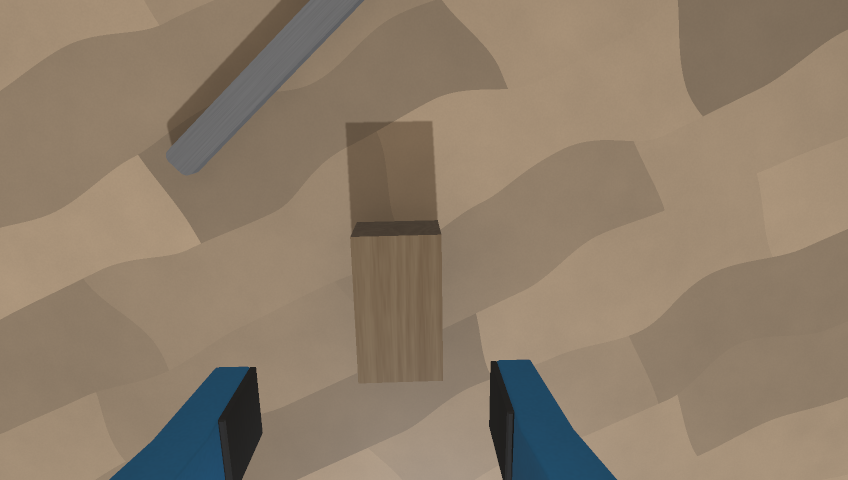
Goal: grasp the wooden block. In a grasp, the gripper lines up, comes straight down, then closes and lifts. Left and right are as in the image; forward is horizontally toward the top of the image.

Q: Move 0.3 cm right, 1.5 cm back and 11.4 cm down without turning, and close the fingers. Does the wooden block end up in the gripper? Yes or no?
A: Yes
